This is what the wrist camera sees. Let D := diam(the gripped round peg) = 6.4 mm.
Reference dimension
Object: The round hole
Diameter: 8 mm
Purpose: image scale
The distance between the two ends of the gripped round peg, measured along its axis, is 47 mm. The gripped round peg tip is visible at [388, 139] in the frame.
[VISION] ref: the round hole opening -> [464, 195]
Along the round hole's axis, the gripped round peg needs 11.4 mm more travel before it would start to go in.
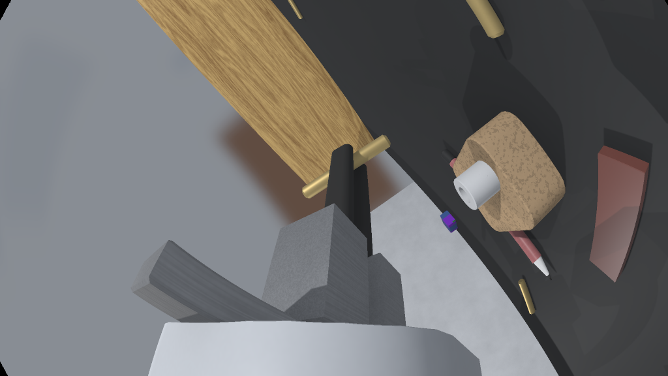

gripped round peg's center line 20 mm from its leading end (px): [351, 163]
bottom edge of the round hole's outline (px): [469, 203]
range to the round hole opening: 10.1 cm
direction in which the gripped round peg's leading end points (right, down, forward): [0.83, -0.53, -0.20]
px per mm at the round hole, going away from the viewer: 0.8
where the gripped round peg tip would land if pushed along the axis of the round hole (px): [407, 125]
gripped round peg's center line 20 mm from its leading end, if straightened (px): [352, 164]
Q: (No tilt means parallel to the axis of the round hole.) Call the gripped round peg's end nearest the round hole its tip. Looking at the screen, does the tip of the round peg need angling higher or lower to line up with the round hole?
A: Higher
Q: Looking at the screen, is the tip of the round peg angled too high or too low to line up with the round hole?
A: Too low
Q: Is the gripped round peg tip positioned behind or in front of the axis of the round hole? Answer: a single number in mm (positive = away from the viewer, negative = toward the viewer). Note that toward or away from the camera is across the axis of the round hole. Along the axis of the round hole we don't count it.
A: 11
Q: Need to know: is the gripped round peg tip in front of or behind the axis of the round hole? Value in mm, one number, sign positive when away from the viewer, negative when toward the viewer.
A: 11
